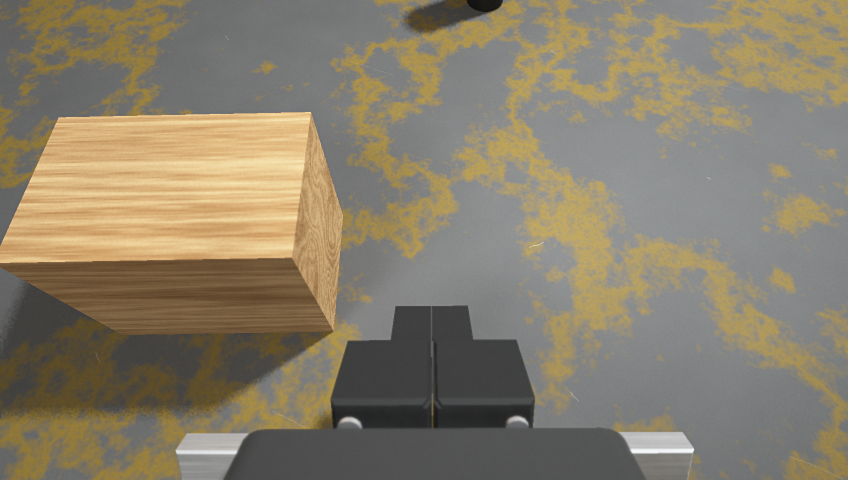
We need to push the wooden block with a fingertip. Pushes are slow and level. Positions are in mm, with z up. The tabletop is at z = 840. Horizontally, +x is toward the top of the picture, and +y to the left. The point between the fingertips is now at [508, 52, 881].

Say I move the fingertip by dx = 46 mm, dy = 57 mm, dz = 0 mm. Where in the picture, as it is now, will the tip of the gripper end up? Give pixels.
[271, 211]

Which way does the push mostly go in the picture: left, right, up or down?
left

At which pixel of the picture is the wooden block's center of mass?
[208, 233]

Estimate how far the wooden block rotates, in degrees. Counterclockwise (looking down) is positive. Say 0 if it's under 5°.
8

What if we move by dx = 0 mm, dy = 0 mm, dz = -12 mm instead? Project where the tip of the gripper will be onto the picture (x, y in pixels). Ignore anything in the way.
[431, 347]

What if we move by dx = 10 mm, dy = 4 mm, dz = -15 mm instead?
[420, 321]
